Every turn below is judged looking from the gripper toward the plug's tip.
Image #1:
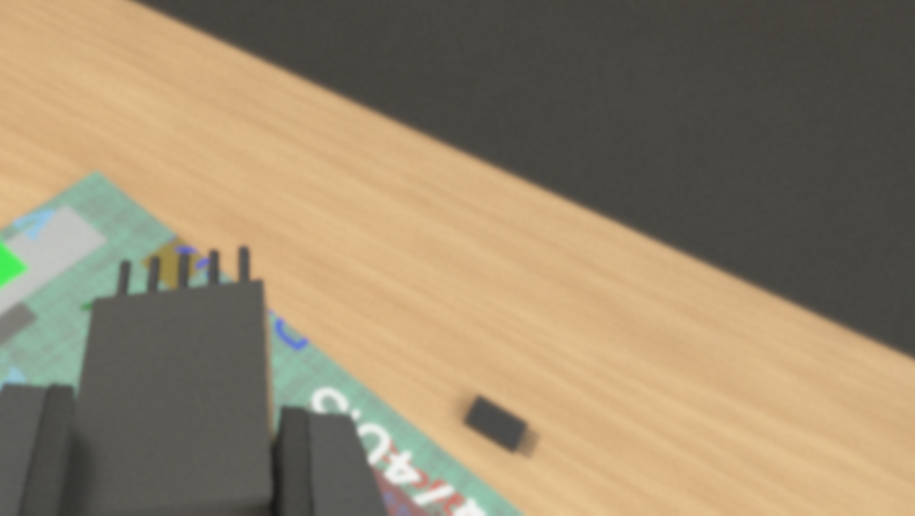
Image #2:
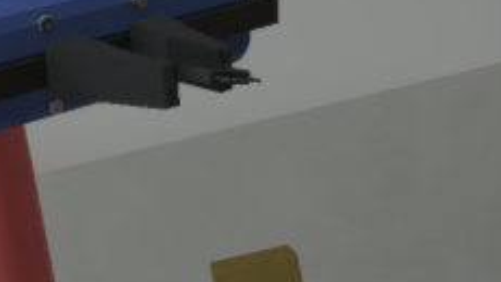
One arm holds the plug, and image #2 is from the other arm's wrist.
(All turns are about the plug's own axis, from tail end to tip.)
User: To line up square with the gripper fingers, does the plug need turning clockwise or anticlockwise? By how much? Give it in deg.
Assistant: Clockwise, 14.2 degrees
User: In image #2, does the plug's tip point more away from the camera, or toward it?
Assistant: Toward
